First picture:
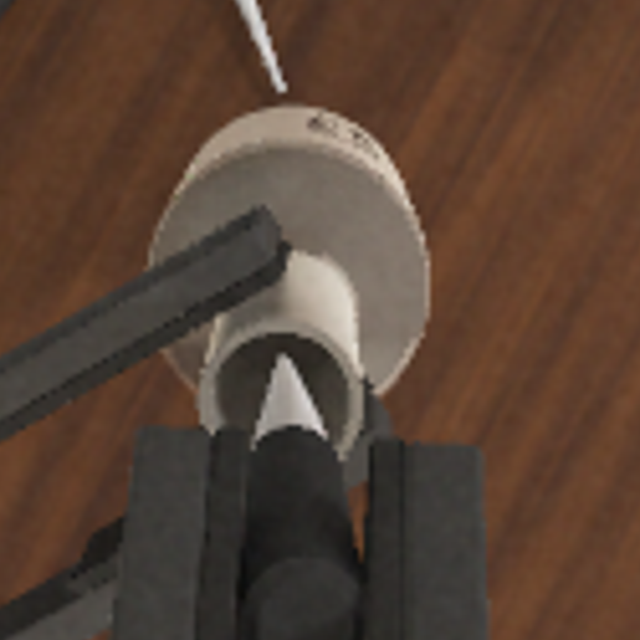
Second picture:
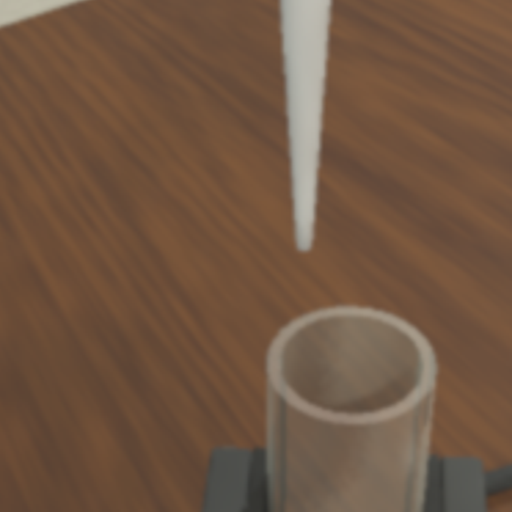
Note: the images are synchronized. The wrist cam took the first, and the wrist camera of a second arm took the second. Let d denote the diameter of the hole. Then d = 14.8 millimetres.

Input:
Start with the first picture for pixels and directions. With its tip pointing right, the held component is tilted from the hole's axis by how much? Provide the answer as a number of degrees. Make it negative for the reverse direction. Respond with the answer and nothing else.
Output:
-1
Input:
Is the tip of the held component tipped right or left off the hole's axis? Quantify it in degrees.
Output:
1° left
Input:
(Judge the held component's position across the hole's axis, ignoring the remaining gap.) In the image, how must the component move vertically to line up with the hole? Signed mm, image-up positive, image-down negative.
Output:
-6 mm
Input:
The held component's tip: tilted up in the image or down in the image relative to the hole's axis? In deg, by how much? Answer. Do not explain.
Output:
1° down
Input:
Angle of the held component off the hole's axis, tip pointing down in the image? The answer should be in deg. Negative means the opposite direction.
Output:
+1
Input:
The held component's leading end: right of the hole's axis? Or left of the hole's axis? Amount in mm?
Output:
0 mm
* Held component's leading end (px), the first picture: [284, 363]
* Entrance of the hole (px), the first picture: [280, 402]
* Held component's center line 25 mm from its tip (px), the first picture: [287, 409]
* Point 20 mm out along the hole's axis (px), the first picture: [277, 446]
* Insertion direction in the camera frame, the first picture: [0.02, 0.04, 1.00]
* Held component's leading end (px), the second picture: [304, 246]
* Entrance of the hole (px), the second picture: [351, 361]
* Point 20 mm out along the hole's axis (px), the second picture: [358, 202]
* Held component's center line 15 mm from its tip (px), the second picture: [304, 115]
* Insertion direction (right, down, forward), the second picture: [-0.02, 0.85, 0.53]
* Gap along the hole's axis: 12 mm
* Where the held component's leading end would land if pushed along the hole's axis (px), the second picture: [302, 335]
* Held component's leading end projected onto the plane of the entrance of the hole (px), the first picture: [285, 341]
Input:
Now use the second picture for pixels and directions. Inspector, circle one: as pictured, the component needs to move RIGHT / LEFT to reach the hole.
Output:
Right
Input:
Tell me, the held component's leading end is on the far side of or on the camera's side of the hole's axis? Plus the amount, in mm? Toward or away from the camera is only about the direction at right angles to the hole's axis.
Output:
4 mm to the far side
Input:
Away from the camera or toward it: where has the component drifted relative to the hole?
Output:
Away from it
